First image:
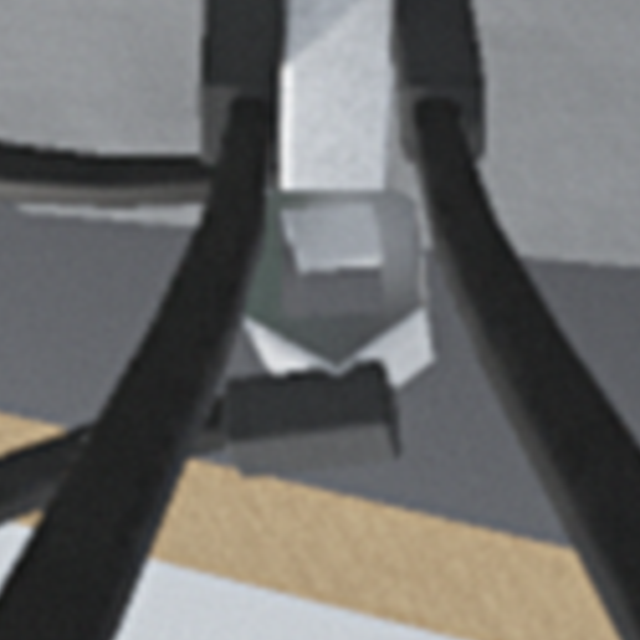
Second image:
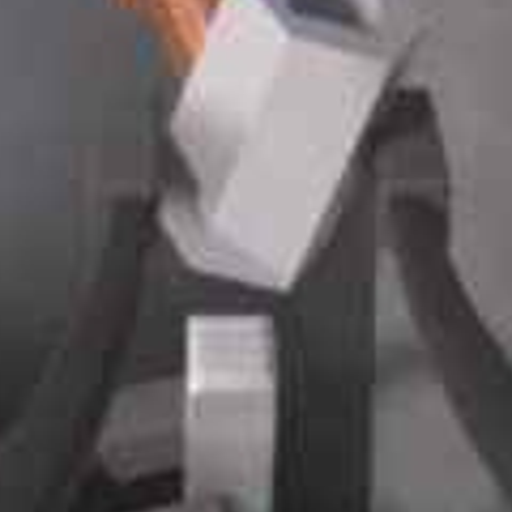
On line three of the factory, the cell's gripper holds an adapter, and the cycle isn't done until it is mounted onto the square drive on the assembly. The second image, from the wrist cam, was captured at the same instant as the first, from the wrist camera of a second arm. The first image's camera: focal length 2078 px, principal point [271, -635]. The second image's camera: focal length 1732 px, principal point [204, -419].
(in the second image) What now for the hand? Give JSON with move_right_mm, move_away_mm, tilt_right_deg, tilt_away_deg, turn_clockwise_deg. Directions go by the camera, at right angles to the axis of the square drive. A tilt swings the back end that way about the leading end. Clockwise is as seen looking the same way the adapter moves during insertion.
{"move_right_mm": 0.2, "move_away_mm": -0.1, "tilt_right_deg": -18, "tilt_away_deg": -7, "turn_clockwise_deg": -2}
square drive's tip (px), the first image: [332, 150]
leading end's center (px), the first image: [330, 259]
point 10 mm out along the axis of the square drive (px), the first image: [331, 208]
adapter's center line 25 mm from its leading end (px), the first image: [345, 307]
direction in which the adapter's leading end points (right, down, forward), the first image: [-0.09, -0.56, -0.82]
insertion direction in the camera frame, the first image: [0.00, -0.79, -0.61]
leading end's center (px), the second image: [235, 218]
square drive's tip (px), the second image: [232, 343]
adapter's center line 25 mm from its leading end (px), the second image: [317, 28]
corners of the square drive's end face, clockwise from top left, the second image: [195, 314], [265, 312], [270, 374], [197, 375]
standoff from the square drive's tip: 19.0 mm
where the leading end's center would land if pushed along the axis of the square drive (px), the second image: [230, 342]
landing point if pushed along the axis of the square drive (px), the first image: [334, 152]
